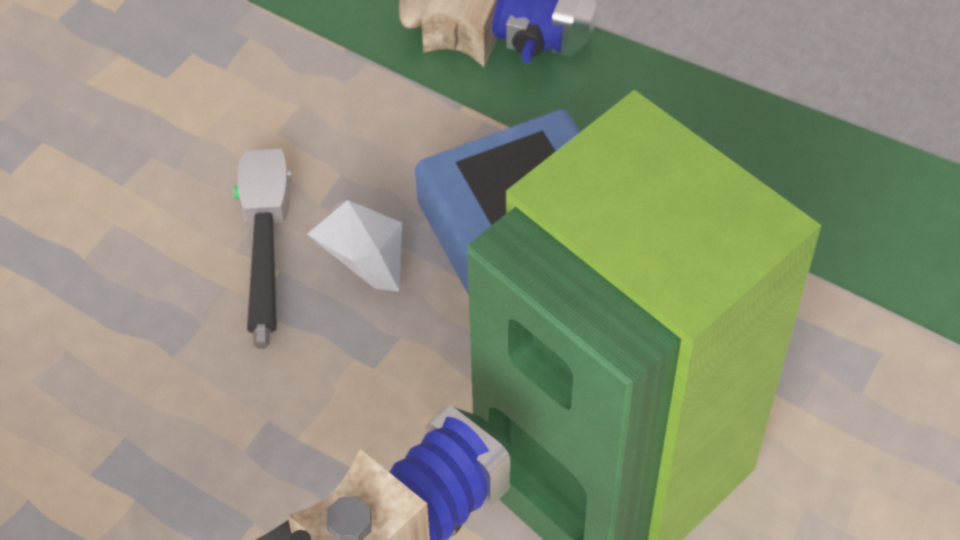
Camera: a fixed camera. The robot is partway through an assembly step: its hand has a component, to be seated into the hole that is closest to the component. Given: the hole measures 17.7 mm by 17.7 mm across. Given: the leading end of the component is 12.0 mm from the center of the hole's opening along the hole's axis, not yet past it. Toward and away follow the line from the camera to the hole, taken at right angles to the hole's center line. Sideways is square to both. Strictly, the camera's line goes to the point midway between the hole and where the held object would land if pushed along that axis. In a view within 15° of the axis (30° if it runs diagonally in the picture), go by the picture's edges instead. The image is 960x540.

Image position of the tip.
(490,435)

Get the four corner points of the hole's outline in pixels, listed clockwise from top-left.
(508,313), (573,368), (570,414), (508,361)

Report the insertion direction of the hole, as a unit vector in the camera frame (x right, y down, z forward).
[0.72, -0.58, 0.39]

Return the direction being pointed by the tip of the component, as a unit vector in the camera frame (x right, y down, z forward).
[0.67, -0.59, 0.44]

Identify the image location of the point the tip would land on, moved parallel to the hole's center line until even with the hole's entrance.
(532,398)

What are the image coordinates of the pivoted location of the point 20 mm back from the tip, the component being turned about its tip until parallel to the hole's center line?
(418,497)

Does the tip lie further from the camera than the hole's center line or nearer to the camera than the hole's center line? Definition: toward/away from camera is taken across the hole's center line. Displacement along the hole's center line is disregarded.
Further

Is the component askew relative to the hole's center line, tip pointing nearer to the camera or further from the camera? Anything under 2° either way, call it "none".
Further

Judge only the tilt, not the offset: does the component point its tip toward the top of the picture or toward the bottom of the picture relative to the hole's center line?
Up

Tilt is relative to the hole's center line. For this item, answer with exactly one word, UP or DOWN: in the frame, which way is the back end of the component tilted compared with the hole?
DOWN

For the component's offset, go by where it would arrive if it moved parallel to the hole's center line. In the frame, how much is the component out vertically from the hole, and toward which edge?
4.3 mm, toward the bottom edge
